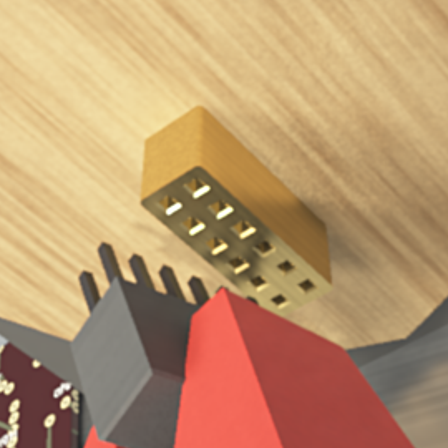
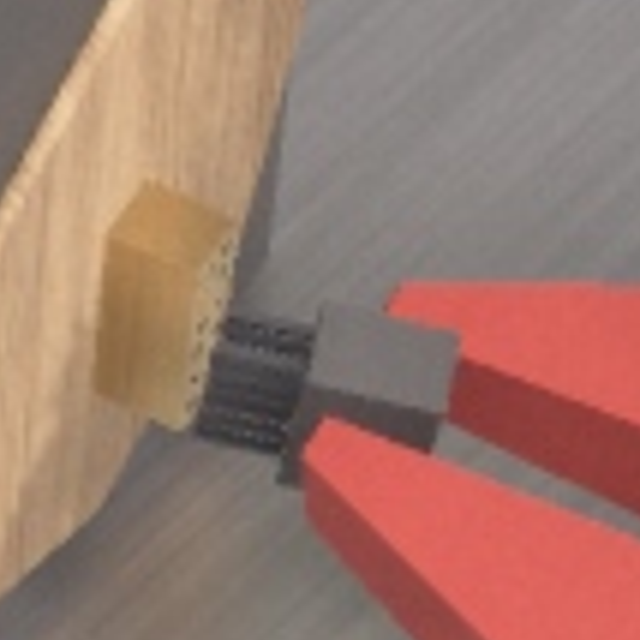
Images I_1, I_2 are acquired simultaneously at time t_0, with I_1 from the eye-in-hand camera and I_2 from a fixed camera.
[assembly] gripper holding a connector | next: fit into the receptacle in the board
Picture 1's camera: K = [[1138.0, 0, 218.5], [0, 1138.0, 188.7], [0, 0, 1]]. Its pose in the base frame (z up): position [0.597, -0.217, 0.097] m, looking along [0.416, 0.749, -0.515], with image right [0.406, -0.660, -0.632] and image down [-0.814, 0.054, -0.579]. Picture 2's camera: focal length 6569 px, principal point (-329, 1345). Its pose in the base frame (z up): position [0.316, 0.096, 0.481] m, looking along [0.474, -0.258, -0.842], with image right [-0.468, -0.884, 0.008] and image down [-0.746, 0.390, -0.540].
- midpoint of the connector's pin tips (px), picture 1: (170, 288)
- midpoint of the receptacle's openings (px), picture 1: (239, 247)
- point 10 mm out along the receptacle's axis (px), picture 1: (241, 323)
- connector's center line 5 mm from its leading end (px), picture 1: (183, 320)
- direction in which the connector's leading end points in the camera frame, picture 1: [-0.29, -0.53, 0.79]
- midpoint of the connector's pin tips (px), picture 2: (207, 372)
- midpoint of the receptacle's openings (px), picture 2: (208, 326)
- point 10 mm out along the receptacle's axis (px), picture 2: (307, 370)
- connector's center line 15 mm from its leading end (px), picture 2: (373, 410)
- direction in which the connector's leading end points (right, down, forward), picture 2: [-0.97, -0.23, 0.04]
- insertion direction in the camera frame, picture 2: [-0.86, -0.43, 0.27]
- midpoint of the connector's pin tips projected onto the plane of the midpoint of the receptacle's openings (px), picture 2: (174, 358)
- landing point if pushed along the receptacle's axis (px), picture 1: (171, 264)

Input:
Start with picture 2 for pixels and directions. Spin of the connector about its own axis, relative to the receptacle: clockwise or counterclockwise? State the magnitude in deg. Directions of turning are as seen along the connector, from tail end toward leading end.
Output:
15 degrees counterclockwise

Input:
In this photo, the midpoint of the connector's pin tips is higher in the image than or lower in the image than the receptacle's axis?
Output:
lower

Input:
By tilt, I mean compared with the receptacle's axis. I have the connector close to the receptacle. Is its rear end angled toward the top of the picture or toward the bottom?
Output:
Top

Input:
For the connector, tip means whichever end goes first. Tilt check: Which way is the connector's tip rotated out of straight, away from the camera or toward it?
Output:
The tip is rotated 15° toward the camera.

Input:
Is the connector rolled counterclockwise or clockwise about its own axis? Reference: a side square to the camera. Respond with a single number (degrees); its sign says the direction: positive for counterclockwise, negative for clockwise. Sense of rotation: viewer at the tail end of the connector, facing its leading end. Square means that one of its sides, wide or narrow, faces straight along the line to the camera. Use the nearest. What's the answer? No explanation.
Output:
-25

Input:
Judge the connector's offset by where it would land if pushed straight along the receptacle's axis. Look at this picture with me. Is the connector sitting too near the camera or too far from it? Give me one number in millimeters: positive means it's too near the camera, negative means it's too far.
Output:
+6.2 mm

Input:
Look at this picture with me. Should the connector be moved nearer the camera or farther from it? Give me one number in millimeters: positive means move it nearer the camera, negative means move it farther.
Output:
-6.2 mm

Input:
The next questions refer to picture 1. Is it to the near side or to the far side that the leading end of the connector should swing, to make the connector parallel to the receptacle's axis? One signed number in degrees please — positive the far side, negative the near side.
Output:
-8

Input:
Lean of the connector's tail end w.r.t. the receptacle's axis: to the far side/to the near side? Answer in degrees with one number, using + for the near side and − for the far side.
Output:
8
